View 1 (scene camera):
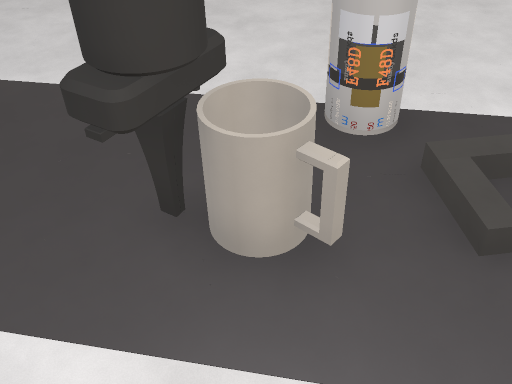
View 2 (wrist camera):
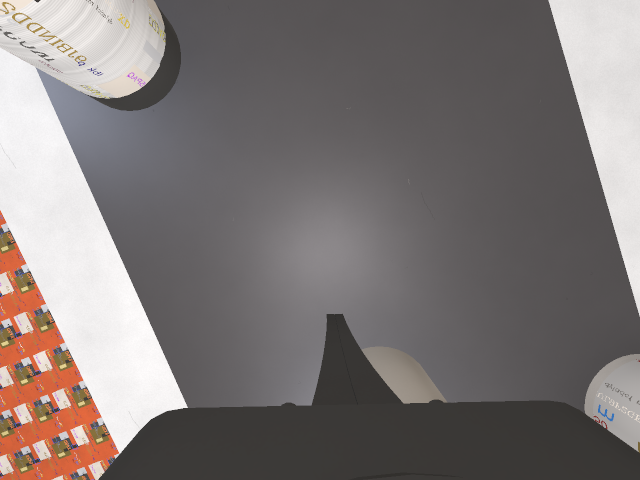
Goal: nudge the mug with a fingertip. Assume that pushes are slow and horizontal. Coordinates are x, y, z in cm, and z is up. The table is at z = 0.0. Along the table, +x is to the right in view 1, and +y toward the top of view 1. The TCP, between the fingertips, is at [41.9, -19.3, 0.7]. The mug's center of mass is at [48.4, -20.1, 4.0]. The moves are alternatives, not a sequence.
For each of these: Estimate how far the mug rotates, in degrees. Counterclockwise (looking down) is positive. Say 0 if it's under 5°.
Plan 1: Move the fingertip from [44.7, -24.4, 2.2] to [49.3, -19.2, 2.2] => 0
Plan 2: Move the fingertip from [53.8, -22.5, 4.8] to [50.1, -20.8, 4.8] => 0
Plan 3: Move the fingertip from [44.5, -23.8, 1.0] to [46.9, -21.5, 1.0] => 0
